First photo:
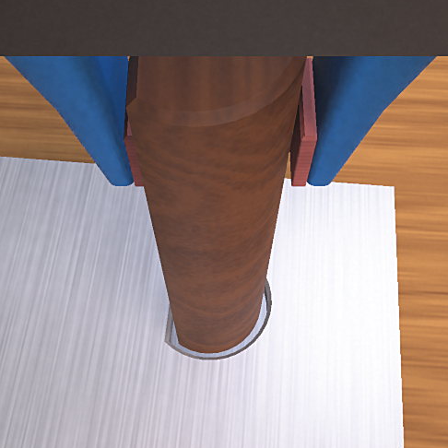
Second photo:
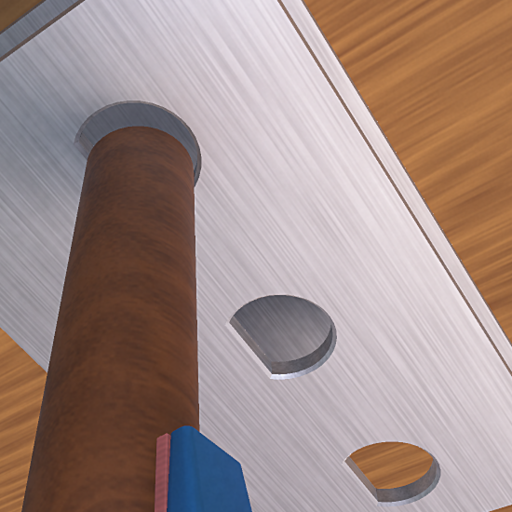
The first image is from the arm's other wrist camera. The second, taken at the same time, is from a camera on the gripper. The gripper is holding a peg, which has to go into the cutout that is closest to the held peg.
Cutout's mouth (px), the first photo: (210, 299)
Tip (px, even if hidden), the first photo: (209, 302)
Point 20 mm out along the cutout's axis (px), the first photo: (208, 267)
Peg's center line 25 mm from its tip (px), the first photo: (207, 271)
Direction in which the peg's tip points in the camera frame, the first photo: [0.00, 0.45, 0.89]
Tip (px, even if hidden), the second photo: (140, 170)
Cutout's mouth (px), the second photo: (136, 160)
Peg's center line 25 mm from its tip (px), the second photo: (134, 234)
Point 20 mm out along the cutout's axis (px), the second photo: (126, 203)
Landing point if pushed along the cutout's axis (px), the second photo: (140, 166)
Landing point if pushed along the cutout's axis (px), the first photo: (209, 305)
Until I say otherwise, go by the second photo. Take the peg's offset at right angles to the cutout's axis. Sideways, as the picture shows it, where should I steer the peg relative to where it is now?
Further left
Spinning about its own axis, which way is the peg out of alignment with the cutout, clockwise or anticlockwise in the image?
It's out anticlockwise.
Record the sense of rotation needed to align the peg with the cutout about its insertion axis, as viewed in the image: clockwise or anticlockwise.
clockwise
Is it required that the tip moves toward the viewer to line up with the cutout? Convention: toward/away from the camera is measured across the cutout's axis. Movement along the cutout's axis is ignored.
Yes
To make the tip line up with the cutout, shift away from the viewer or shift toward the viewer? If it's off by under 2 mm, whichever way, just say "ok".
ok
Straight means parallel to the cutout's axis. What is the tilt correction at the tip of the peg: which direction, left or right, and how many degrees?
Right, 4°
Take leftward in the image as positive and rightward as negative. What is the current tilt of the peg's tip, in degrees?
4°
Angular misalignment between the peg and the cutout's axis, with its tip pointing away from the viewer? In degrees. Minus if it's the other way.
-3
